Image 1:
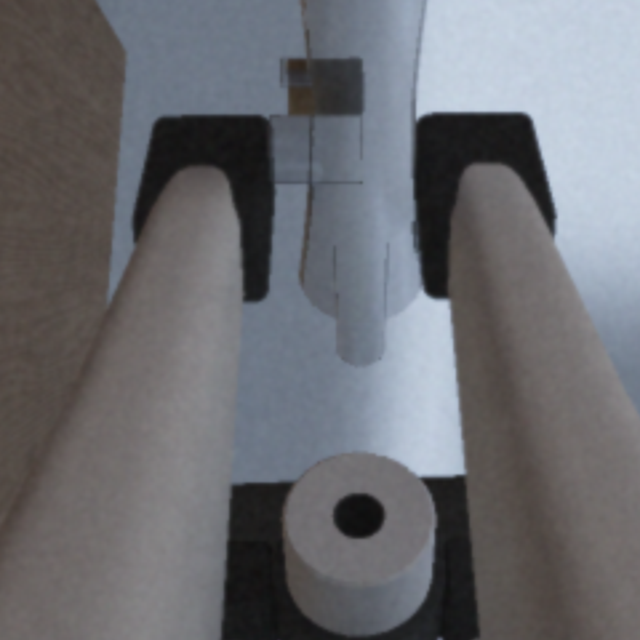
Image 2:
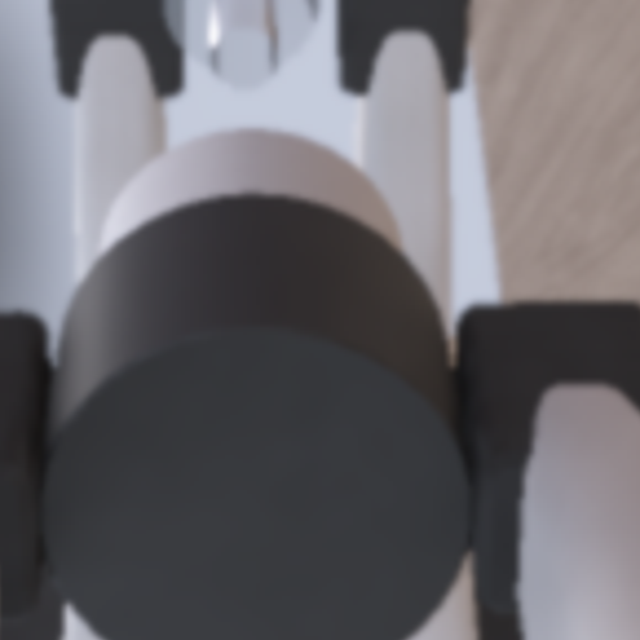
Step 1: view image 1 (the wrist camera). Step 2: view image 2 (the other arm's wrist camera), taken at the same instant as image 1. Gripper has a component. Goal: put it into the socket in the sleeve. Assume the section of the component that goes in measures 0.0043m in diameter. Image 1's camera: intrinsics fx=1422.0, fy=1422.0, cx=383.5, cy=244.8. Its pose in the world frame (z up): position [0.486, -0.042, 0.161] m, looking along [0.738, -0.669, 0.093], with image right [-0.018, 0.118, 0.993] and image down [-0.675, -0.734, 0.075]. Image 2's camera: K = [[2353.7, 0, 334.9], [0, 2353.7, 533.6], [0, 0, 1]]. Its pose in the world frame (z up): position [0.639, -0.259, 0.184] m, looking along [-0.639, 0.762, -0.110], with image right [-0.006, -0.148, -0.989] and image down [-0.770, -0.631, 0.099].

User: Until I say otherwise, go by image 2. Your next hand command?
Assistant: It's lined up and straight, so slide it straight in.
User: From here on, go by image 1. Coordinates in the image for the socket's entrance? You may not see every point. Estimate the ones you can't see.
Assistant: (358, 515)
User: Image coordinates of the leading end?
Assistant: (360, 347)
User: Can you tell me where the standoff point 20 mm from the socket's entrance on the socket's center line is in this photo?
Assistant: (358, 402)
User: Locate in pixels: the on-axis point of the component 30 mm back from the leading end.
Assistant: (362, 90)
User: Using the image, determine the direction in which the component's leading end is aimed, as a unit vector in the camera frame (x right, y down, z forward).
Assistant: [-0.02, 0.65, 0.76]
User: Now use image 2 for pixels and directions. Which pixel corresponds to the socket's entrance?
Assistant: (251, 267)
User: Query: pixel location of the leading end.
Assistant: (244, 59)
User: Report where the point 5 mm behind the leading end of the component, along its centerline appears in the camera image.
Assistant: (243, 29)
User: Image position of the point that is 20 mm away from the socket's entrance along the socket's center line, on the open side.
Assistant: (248, 112)
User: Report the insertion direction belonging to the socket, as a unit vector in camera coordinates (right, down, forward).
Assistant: [0.04, 0.54, -0.84]
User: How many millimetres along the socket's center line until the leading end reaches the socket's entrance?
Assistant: 28.3 mm
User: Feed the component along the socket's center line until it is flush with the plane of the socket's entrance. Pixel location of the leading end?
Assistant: (248, 267)
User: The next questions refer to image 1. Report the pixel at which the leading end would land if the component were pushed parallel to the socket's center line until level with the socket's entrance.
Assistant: (360, 515)
